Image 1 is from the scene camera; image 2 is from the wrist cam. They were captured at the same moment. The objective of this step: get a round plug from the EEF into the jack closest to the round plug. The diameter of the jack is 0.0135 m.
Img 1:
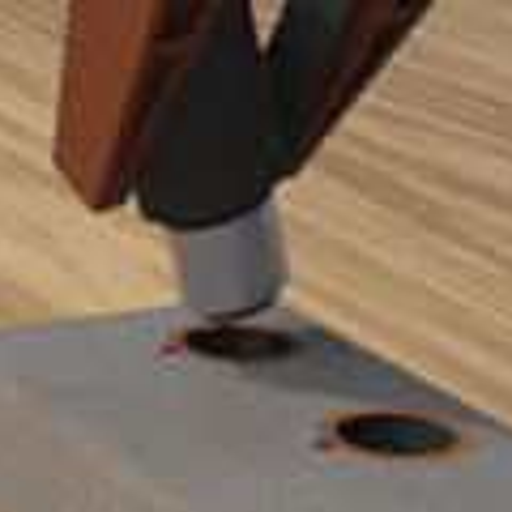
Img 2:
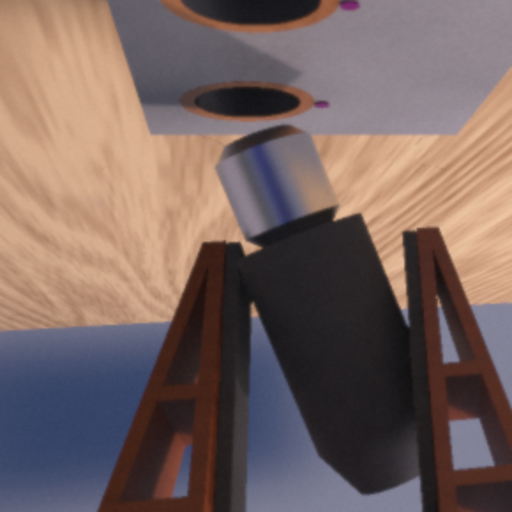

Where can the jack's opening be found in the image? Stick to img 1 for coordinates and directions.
(237, 342)
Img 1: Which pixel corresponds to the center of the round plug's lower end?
(240, 304)
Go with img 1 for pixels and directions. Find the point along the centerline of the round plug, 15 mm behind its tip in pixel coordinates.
(210, 181)
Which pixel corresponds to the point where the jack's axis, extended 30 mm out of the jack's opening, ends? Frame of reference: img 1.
(266, 77)
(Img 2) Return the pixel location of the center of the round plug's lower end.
(257, 137)
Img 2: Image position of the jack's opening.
(248, 102)
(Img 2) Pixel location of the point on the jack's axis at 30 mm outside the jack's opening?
(261, 328)
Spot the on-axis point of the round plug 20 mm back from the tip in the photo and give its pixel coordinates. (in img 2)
(316, 278)
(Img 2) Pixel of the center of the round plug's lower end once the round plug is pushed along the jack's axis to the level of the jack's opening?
(255, 100)
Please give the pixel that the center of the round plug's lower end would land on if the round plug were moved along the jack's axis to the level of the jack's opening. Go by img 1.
(235, 346)
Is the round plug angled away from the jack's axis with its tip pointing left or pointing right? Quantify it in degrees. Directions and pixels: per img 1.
19.0° right
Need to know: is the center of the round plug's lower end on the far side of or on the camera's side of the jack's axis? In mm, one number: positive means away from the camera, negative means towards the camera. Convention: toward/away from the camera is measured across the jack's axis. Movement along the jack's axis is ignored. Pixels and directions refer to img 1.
-1.3
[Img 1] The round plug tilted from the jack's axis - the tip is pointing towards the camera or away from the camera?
away
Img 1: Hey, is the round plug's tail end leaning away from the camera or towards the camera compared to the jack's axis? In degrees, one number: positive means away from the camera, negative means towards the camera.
-6.2
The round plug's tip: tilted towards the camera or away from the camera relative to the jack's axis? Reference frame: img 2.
towards
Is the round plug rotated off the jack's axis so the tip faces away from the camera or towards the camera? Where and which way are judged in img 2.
towards
